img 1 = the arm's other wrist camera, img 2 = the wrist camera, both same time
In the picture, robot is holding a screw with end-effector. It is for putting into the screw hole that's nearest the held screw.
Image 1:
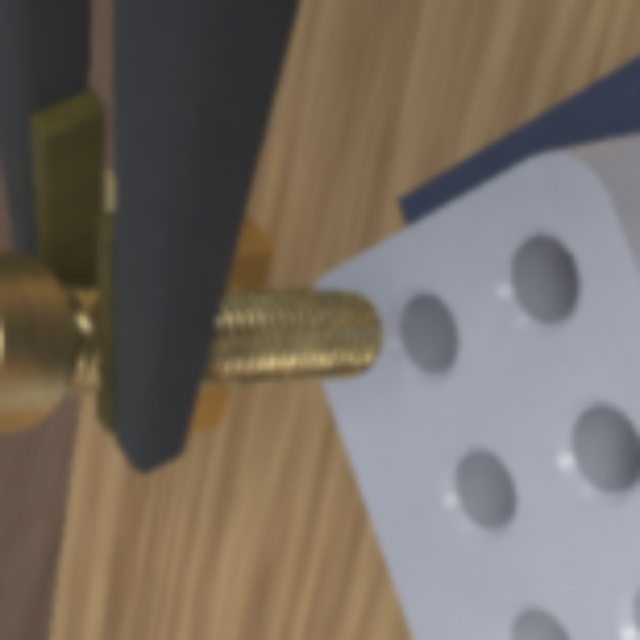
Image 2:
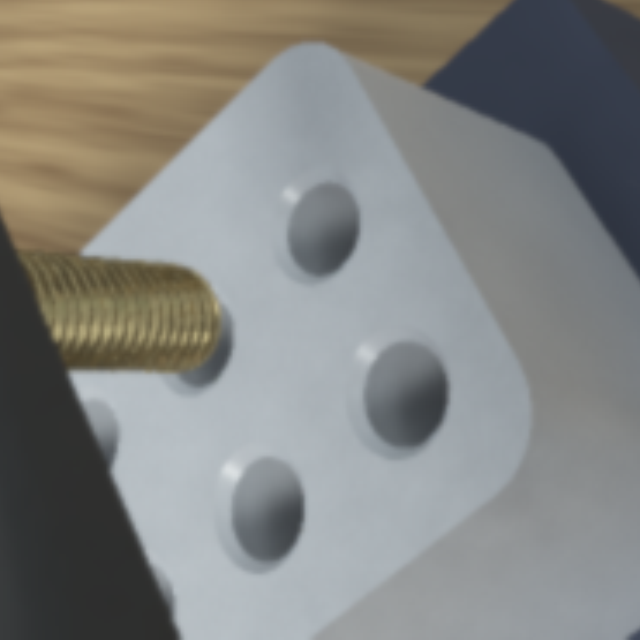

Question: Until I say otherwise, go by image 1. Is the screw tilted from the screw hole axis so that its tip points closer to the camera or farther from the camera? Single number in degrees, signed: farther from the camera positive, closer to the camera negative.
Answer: 17

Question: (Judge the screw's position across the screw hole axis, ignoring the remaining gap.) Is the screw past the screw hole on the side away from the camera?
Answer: Yes

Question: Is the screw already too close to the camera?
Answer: No
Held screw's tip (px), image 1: (347, 334)
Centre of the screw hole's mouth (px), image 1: (536, 281)
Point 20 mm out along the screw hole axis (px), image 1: (413, 313)
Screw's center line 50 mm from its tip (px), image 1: (28, 340)
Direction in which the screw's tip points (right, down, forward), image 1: [0.67, -0.07, 0.74]
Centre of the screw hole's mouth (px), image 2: (396, 391)
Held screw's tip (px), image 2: (178, 317)
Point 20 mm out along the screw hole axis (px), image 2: (255, 345)
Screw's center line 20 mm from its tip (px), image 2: (50, 311)
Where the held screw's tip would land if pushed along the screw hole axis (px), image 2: (391, 387)
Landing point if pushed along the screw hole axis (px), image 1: (533, 286)
